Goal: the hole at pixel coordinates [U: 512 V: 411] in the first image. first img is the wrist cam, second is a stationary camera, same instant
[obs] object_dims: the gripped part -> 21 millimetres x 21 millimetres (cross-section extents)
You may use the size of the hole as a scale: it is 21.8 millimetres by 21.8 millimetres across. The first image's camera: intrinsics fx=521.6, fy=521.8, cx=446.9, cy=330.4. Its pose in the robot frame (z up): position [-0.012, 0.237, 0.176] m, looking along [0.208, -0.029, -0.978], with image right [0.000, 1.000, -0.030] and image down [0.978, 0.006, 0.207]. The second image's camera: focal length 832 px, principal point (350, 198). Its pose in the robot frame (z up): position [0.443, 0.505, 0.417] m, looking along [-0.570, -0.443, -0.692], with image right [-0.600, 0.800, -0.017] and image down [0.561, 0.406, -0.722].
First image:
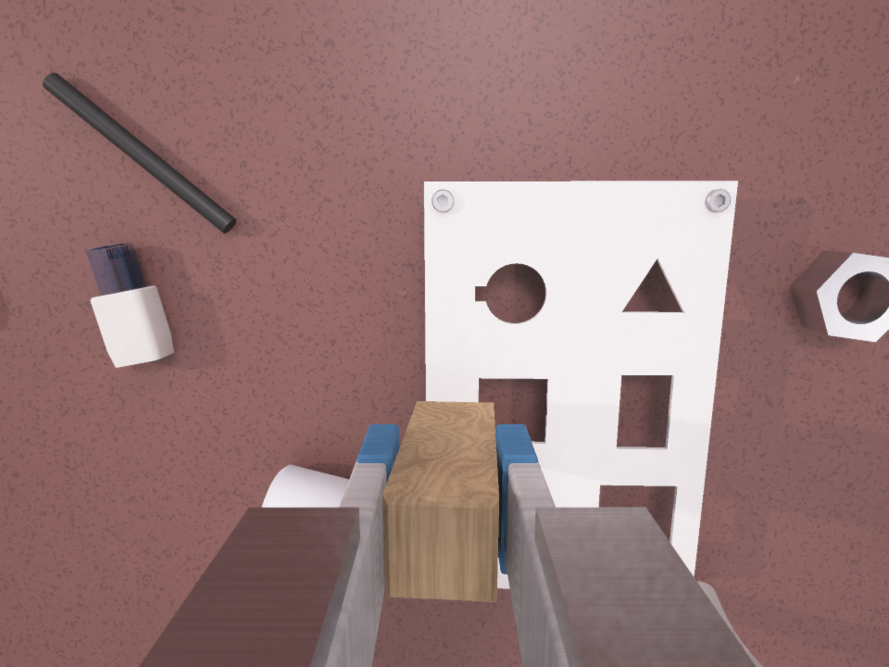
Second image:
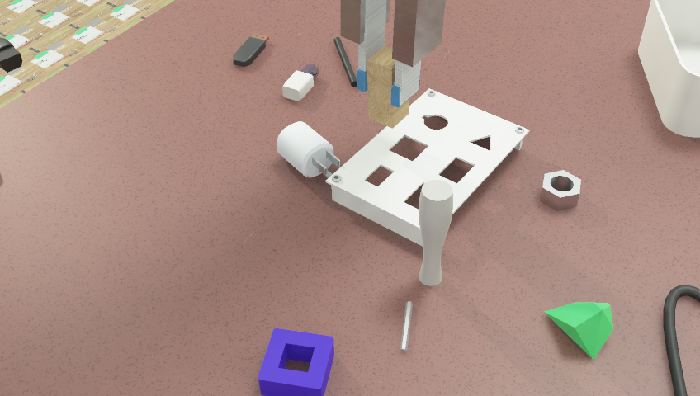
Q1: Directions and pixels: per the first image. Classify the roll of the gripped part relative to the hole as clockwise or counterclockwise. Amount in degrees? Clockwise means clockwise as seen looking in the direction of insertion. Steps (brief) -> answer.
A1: Across its leading end, its midline runs from (422, 435) to (488, 436)
Matched to the hole, that would run from (422, 435) to (488, 436)
So it's rolled about 0°
Final answer: 0°
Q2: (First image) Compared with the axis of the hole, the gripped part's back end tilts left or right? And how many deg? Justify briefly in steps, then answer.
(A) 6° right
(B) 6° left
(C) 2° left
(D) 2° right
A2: Leading end at (455, 436)
50 mm back along its center line: (441, 544)
If it were straight, that would be at (451, 544)
The difference has a component of 9.9 px left
At about 5.34 px/mm, that's 9.9 / 5.34 = 1.9 mm
Its back end leans asin(1.9 / 50) = 2° that way, so its leading end points right
Final answer: C
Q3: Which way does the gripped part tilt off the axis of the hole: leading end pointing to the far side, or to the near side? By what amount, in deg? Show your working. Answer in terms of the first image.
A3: Leading end at (455, 436)
50 mm back along its center line: (441, 544)
If it were straight, that would be at (451, 544)
The difference has a component of 1.1 px to the near side
At about 4.81 px/mm, that's 1.1 / 4.81 = 0.2 mm
Its back end leans asin(0.2 / 50) = 0° that way
Final answer: 0°
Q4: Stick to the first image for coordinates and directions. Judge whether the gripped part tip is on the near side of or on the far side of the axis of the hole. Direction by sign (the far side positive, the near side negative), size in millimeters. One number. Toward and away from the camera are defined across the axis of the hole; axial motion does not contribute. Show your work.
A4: The first image: leading end at (455, 436), hole at (512, 411)
The second image: leading end at (389, 117), hole at (408, 147)
Let g be the gap along the axis, d the offset away from the first image's camera, and s the offset to the right in the first image
s ≈ -17.7 mm
In the first image it looks 2.9 mm out along the axis: 0.36 g + 0.92 d + 0.13 s = 2.9
In the second image it looks 21.4 mm out along the axis: 0.76 g - 0.58 d - 0.28 s = 21.4
Solving: g = 20.0 mm, d = -2.2 mm
Final answer: -2.2
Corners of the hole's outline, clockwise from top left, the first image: (478, 378), (548, 378), (545, 443), (477, 443)
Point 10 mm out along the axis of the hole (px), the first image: (515, 423)
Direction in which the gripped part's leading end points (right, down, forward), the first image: [0.07, -0.21, 0.98]
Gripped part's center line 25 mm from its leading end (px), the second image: (388, 89)
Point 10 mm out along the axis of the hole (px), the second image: (408, 137)
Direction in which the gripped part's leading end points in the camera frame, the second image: [0.05, 0.74, 0.67]
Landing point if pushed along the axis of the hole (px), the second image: (388, 138)
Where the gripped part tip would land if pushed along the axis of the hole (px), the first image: (456, 410)
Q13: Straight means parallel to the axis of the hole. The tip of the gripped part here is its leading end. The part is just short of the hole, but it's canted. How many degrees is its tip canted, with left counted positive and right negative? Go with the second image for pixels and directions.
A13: -2°
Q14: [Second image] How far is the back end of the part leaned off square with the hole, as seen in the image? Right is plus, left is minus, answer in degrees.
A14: -2°
